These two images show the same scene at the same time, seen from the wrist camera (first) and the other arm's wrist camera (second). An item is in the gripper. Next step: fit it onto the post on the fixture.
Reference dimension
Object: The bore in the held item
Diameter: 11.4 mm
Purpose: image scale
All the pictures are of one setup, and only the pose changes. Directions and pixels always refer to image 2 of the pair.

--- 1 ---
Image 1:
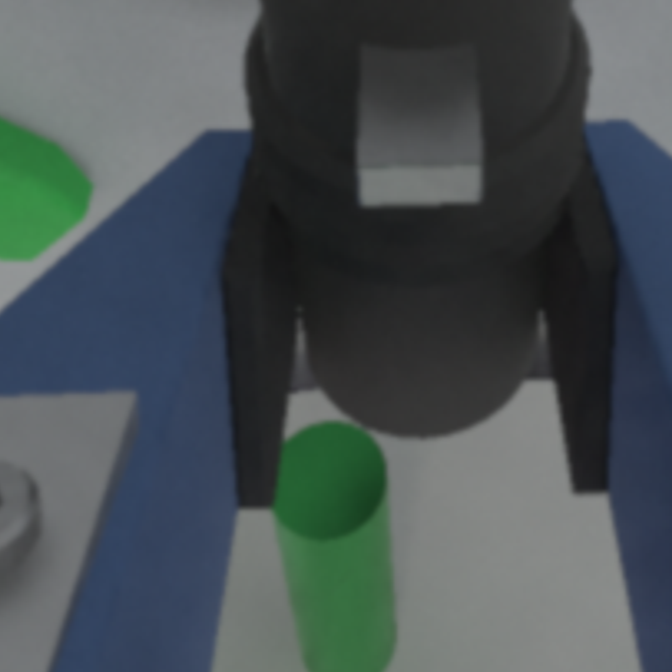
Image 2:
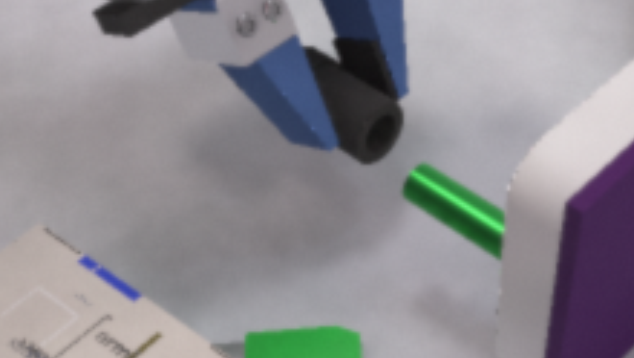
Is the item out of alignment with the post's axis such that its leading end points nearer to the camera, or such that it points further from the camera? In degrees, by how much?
0 degrees
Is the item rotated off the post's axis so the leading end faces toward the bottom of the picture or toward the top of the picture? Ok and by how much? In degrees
0 degrees
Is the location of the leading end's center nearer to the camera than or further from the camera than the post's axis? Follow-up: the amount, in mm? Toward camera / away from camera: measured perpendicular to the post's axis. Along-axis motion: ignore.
further, 7.0 mm
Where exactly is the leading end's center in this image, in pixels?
(380, 134)

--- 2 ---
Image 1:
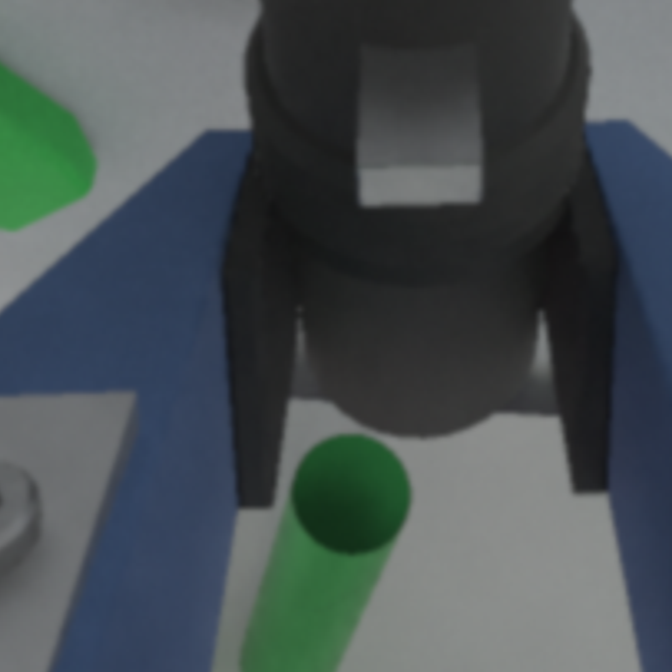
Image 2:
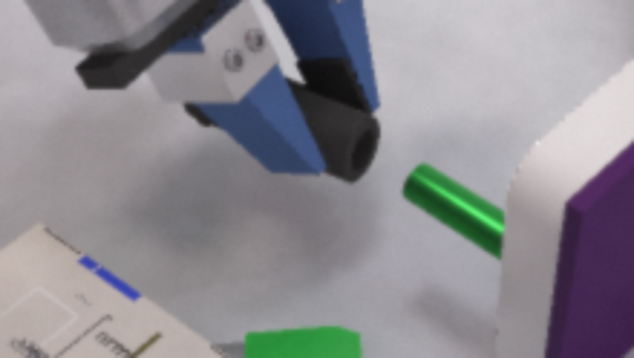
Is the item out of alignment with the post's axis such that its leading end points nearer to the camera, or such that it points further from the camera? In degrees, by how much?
further, 8 degrees
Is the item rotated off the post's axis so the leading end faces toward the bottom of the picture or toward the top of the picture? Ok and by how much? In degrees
up, 10 degrees
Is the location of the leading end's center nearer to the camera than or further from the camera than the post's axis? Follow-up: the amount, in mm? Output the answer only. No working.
further, 4.1 mm
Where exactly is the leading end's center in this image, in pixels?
(362, 150)

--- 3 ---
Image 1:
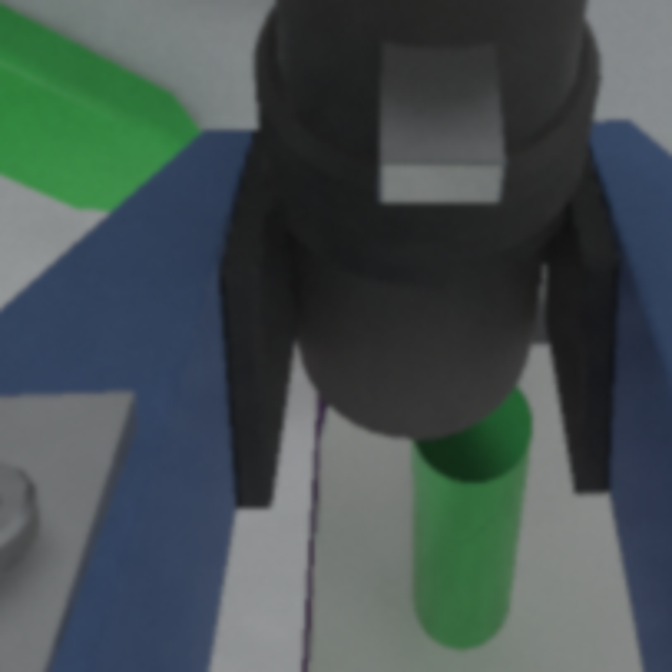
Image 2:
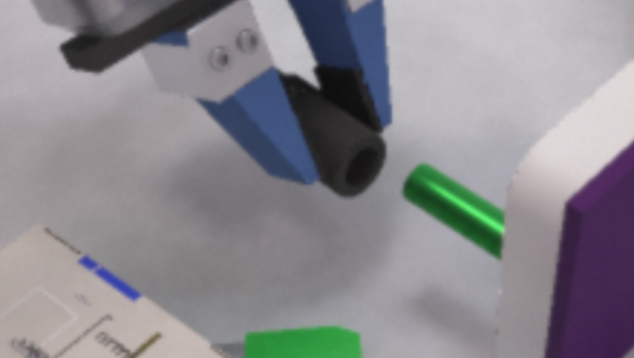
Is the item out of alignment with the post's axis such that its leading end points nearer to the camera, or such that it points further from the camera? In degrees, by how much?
nearer, 1 degree
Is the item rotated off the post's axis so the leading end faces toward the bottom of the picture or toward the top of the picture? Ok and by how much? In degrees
down, 1 degree
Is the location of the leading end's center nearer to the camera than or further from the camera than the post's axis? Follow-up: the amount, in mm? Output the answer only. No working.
nearer, 2.2 mm
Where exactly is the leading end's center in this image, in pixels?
(361, 167)
